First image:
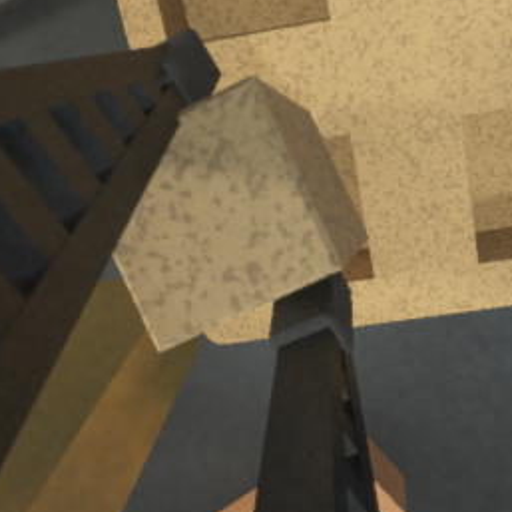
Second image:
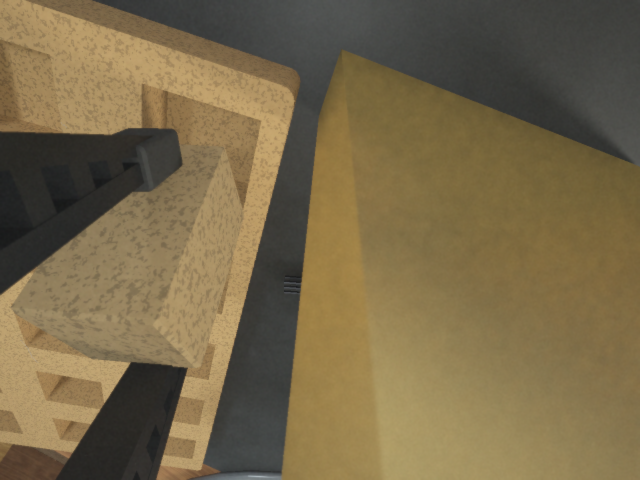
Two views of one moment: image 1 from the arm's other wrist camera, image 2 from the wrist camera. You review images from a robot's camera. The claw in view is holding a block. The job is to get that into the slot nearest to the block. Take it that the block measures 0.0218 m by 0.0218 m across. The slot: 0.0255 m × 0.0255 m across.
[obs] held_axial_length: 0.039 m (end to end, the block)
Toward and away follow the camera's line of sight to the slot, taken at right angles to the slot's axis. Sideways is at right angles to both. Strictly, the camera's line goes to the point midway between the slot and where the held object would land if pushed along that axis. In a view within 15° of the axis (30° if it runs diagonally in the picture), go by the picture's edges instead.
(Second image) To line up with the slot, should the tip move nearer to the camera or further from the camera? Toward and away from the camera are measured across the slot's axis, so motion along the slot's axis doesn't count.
nearer

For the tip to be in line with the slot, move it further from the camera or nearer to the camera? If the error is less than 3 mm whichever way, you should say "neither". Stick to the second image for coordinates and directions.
nearer

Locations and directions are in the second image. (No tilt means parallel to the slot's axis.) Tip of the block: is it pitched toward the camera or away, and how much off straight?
Toward, 14°

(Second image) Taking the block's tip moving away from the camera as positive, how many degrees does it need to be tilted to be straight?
14°

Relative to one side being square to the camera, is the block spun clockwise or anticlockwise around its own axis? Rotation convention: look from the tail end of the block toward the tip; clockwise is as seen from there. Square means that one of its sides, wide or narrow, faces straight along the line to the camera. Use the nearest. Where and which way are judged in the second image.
anticlockwise

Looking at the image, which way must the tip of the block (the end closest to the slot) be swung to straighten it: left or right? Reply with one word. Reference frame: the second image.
right

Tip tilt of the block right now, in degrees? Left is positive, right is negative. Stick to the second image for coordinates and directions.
+8°

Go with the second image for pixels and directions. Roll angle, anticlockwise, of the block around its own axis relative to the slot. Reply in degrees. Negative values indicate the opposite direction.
17

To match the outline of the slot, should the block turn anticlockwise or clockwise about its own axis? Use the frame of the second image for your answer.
clockwise
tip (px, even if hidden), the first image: [278, 204]
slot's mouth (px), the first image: [287, 220]
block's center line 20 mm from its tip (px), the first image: [247, 209]
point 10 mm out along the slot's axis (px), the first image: [280, 241]
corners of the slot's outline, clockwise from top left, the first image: [195, 158], [350, 133], [374, 278], [230, 299]
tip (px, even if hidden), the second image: [190, 180]
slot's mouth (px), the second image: [197, 155]
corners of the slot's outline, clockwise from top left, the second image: [141, 83], [261, 120], [242, 212], [142, 186]
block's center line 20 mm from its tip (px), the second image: [159, 250]
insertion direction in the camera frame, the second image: [0.03, -0.61, 0.79]
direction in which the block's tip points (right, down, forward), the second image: [0.09, -0.80, 0.59]
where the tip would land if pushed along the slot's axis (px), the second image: [196, 171]
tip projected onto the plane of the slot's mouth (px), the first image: [282, 195]

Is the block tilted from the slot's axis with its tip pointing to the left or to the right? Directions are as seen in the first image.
right

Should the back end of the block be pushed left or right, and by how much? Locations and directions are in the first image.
Right, 9°
